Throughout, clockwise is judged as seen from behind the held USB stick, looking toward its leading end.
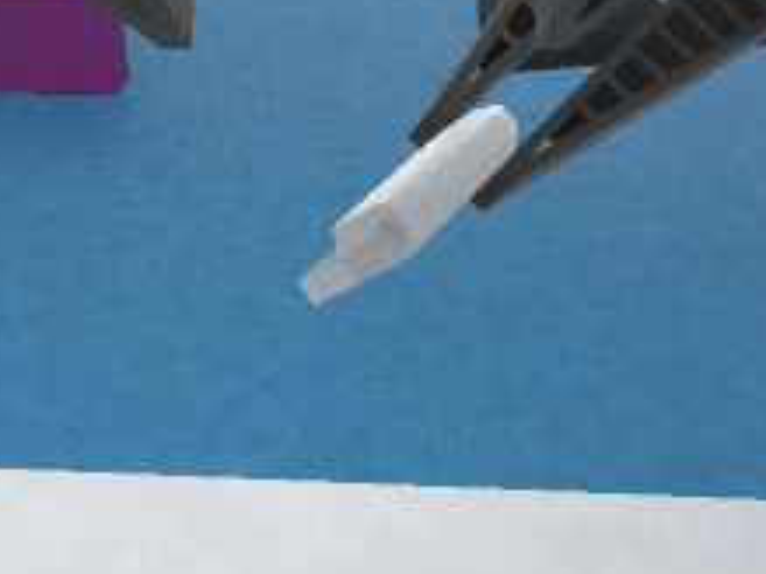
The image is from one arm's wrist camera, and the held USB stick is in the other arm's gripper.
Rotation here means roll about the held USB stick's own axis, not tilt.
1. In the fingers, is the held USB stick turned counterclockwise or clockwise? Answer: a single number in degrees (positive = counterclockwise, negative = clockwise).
12
